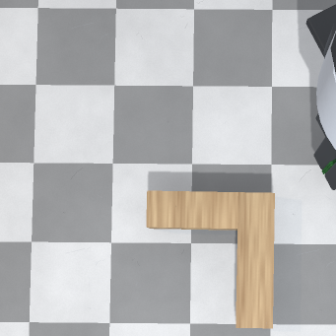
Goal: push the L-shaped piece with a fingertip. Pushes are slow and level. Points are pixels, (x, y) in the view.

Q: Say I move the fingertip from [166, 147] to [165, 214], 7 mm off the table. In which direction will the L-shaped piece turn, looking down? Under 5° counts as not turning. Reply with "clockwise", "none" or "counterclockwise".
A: counterclockwise
